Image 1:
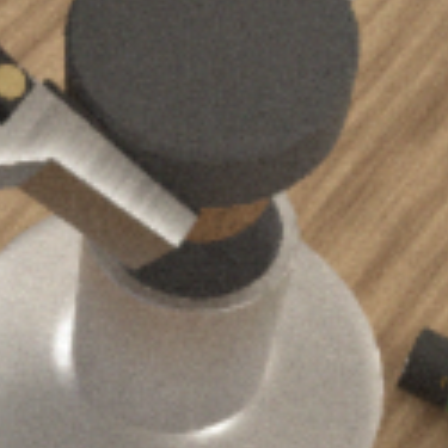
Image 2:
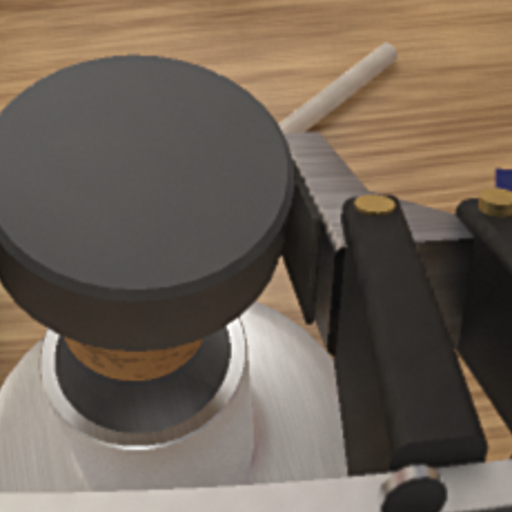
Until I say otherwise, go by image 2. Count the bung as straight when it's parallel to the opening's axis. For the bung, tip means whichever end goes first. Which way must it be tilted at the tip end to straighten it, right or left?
right
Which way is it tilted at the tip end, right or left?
left
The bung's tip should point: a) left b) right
b
